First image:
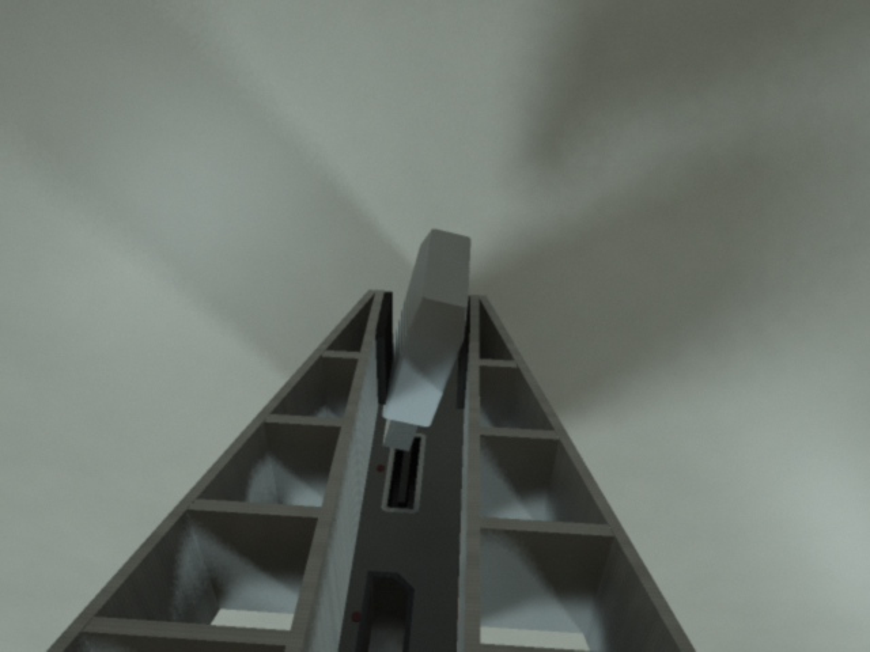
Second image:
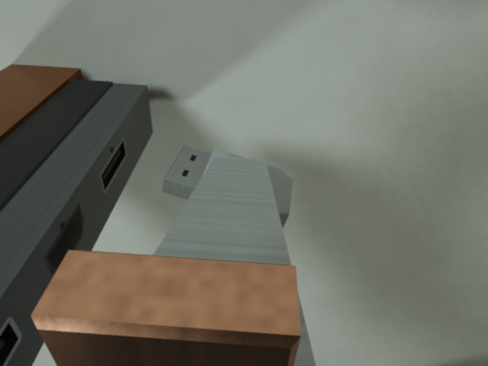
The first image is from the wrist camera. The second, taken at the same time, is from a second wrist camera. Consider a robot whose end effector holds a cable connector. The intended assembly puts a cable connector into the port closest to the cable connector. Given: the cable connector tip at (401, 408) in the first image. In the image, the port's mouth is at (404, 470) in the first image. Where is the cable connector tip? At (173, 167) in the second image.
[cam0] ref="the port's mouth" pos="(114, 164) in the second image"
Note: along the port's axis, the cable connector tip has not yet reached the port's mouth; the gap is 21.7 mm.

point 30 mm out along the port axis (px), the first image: (404, 379)
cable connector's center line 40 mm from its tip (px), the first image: (444, 277)
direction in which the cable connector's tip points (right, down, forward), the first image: [-0.24, 0.70, 0.68]
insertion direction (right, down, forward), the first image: [-0.03, 0.80, 0.60]
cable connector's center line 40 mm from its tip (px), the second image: (279, 200)
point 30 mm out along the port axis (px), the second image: (197, 169)
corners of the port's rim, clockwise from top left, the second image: (123, 140), (125, 154), (104, 190), (101, 175)
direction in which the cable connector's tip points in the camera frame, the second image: [-0.95, -0.30, -0.03]
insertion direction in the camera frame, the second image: [-1.00, -0.07, 0.02]
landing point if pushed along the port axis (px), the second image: (113, 163)
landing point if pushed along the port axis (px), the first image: (401, 471)

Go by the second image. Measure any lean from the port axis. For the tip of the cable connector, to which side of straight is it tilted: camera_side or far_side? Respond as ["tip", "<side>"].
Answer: ["tip", "camera_side"]

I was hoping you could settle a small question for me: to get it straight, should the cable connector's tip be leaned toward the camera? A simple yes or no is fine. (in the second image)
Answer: No

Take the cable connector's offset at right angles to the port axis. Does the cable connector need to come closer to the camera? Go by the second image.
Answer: No.

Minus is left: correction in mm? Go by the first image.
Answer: 0.8 mm
